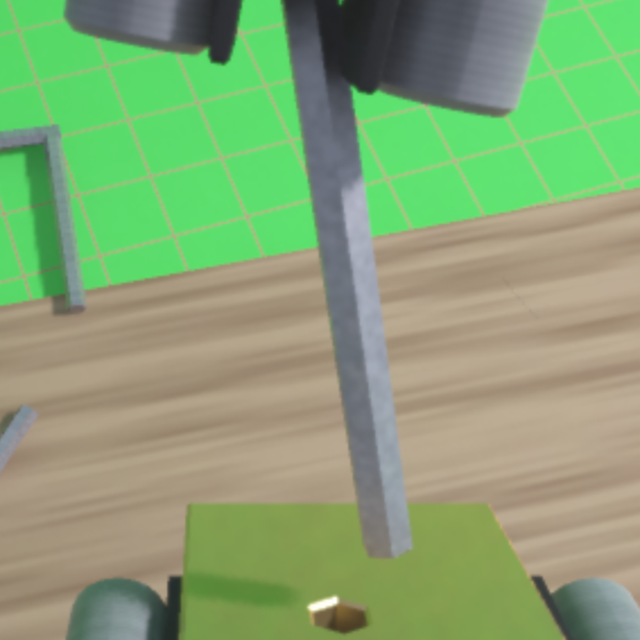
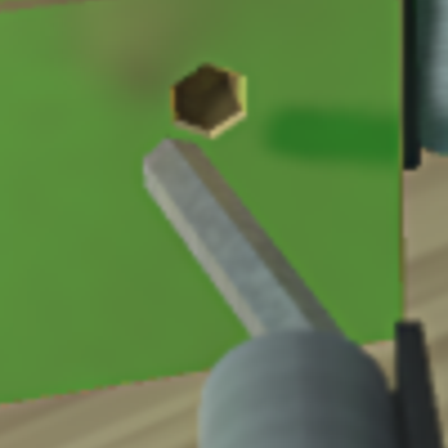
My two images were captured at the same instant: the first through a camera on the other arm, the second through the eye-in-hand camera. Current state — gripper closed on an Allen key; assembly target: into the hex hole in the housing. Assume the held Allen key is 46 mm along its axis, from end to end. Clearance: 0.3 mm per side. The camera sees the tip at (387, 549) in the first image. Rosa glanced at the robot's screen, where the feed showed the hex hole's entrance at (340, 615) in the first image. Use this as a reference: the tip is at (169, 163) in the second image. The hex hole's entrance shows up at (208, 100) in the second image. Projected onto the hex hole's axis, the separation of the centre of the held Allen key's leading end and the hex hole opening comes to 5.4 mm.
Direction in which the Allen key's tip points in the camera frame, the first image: [0.19, 0.91, 0.37]
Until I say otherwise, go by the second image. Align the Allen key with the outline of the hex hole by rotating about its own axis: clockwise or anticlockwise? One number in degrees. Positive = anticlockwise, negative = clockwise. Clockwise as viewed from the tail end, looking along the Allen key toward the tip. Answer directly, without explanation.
-3
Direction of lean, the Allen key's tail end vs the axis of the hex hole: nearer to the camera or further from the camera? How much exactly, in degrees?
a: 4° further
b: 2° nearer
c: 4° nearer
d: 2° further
a
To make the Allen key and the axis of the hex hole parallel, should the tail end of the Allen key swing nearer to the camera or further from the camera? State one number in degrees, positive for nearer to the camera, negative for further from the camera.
4
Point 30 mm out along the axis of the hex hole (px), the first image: (362, 226)
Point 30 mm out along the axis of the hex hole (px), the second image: (326, 389)
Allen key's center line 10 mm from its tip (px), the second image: (234, 250)
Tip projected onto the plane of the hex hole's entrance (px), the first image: (383, 610)
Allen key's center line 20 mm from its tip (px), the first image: (351, 294)
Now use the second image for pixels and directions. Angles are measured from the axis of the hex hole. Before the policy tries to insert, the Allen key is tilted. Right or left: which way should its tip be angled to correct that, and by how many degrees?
Right, 10 degrees
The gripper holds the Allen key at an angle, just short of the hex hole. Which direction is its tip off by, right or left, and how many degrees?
Left, 10 degrees
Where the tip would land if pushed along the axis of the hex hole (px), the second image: (154, 118)
